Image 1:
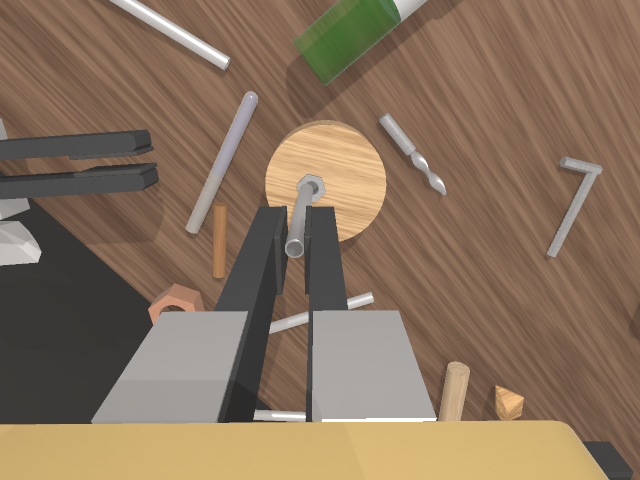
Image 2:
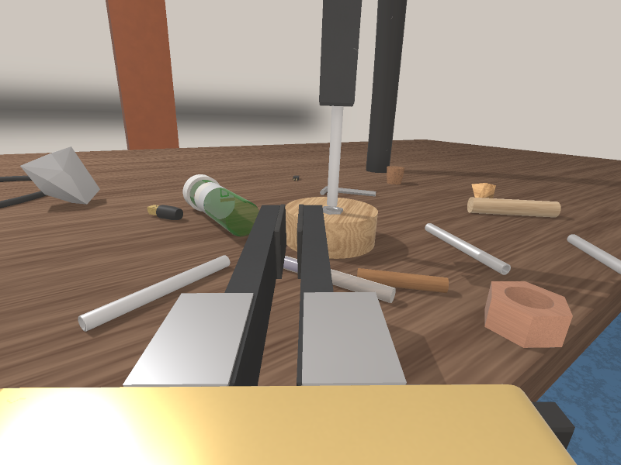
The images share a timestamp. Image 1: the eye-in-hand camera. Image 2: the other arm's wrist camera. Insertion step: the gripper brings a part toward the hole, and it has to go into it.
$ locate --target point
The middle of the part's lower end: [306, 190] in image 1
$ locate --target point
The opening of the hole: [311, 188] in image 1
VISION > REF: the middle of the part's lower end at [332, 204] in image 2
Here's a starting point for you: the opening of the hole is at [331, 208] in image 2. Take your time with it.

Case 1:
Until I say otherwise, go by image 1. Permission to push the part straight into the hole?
Not yet. Move the part 2.8 mm right. Then slide it straight in.
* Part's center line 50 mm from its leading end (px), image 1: [300, 218]
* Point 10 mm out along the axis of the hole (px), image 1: [311, 193]
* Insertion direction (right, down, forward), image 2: [-0.03, 0.94, 0.34]
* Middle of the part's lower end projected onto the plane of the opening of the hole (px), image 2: [331, 209]
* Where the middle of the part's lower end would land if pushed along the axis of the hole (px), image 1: [306, 188]
